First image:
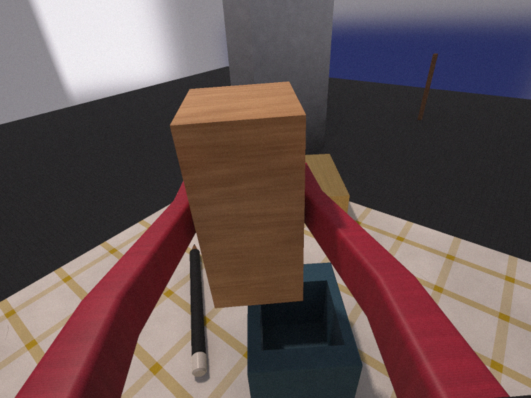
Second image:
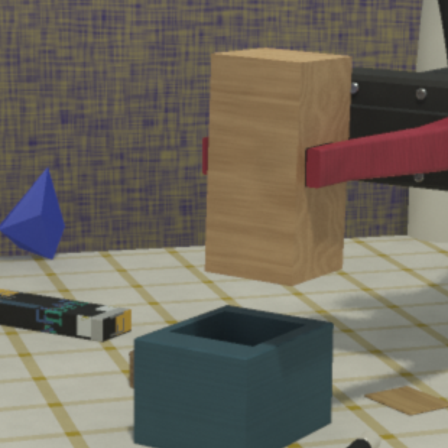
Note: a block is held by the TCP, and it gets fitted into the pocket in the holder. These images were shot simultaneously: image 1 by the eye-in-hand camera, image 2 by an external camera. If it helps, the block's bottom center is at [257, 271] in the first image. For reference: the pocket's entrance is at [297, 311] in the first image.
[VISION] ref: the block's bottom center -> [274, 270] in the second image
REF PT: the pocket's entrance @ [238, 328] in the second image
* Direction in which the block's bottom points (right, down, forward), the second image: [-0.05, 0.98, 0.17]
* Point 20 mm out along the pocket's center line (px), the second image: [238, 280]
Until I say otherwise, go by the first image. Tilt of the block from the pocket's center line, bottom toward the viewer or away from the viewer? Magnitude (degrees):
Away, 1°
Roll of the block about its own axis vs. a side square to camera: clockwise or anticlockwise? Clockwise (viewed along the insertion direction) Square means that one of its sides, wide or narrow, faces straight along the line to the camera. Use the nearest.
Clockwise
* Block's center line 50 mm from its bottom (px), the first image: [248, 188]
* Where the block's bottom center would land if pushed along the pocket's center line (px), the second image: [273, 338]
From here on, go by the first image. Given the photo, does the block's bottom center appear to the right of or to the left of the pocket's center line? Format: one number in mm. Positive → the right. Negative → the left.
-20.6
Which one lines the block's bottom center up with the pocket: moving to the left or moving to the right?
Right
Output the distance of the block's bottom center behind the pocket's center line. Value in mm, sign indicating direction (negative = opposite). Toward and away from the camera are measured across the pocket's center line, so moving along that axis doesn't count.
3.9
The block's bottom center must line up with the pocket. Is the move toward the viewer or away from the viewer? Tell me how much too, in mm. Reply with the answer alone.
Toward, 3.9 mm
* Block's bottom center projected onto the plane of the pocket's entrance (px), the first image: [260, 306]
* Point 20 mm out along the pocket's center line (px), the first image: [298, 287]
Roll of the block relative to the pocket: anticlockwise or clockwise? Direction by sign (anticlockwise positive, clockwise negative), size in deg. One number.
1
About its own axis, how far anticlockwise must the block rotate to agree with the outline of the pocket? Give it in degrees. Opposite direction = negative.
-1
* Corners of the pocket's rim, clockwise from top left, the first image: [259, 284], [327, 280], [344, 344], [261, 350]
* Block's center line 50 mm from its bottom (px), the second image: [279, 147]
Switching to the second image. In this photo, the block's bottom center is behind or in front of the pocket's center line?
In front
